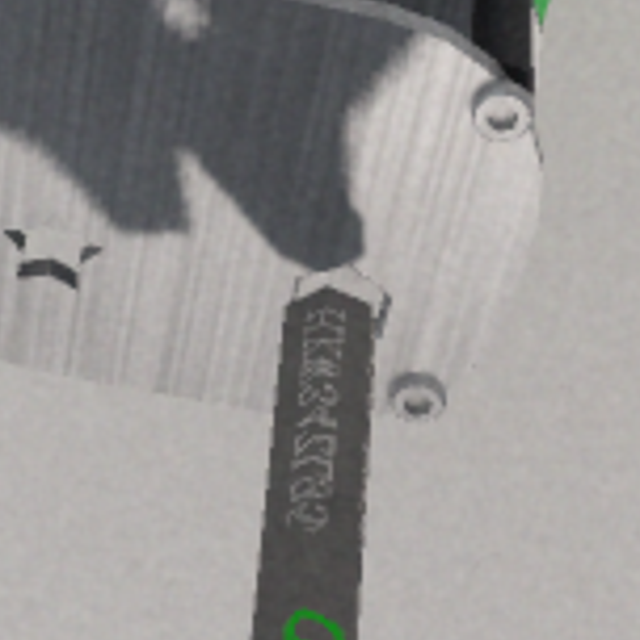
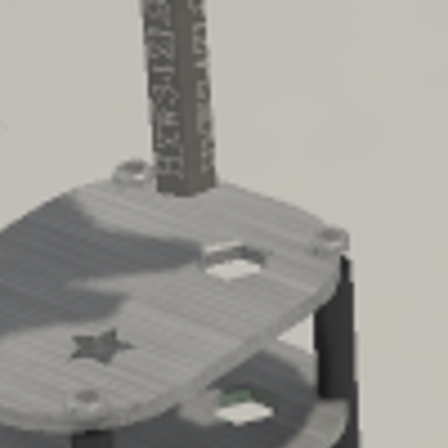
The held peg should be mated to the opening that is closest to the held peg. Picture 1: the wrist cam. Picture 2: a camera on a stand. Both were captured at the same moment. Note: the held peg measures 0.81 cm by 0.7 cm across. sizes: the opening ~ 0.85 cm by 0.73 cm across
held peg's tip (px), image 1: (330, 324)
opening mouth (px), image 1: (339, 308)
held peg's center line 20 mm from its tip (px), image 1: (316, 495)
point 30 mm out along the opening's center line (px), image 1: (319, 557)
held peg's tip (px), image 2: (186, 181)
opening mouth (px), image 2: (233, 259)
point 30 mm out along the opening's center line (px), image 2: (217, 19)
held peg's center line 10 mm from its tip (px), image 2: (180, 102)
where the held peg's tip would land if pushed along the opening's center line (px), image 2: (191, 251)
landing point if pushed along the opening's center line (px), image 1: (336, 255)
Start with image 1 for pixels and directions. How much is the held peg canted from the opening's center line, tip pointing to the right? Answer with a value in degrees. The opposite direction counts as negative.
0
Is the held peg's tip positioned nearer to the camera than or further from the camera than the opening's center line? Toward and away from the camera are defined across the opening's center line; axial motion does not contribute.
nearer
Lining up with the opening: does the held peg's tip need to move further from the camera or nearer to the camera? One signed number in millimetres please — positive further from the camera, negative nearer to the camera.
5.6
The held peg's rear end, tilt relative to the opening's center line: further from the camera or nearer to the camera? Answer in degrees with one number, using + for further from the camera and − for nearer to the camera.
0
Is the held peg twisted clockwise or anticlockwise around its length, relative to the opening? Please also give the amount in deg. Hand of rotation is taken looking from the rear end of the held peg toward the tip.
15° anticlockwise
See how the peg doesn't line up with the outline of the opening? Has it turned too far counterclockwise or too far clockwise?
counterclockwise
